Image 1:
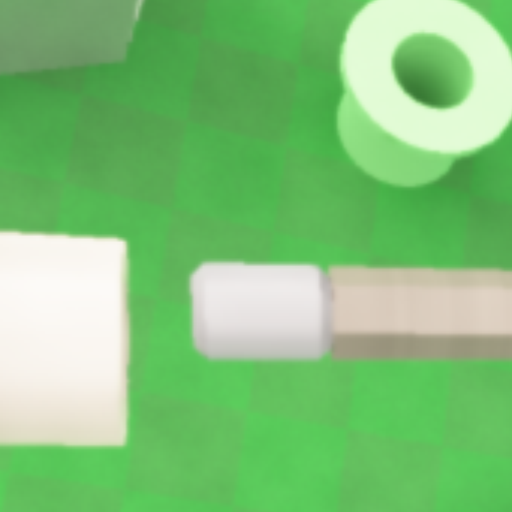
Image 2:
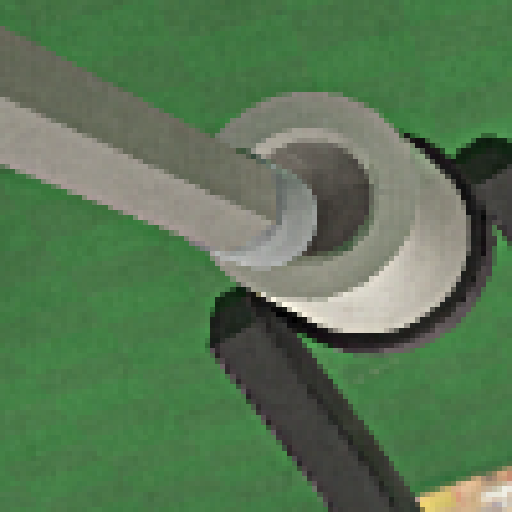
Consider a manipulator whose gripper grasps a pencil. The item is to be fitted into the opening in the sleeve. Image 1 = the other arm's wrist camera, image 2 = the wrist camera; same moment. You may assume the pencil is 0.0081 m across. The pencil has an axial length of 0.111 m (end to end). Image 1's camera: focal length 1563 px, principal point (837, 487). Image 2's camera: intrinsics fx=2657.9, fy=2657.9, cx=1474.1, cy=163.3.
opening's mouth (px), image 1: (123, 343)
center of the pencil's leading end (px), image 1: (193, 311)
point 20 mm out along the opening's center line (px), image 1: (370, 353)
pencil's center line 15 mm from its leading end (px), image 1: (376, 313)
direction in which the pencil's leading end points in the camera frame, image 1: [-0.93, 0.03, -0.36]
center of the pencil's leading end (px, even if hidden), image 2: (267, 218)
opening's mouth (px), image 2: (306, 195)
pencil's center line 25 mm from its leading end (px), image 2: (167, 172)
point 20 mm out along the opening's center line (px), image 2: (242, 151)
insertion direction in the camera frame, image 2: [-0.19, 0.18, 0.97]
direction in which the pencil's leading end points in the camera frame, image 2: [-0.16, 0.15, 0.98]
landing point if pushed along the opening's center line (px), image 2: (283, 229)
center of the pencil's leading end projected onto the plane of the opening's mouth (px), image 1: (123, 308)

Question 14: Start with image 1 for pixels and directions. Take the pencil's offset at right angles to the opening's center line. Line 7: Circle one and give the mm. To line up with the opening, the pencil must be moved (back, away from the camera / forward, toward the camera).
Back, away from the camera, 1.1 mm

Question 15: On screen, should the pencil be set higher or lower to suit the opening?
lower

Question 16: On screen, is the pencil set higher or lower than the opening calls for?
higher

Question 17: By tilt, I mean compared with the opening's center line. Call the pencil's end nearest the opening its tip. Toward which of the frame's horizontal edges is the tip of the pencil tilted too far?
Toward the bottom edge

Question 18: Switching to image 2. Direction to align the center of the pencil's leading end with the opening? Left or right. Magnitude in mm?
right, 1.5 mm

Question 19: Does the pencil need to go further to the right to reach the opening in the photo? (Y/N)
Y

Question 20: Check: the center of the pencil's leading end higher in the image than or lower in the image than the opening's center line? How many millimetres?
lower, 2.8 mm

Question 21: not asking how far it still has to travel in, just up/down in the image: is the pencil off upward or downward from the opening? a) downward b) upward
a
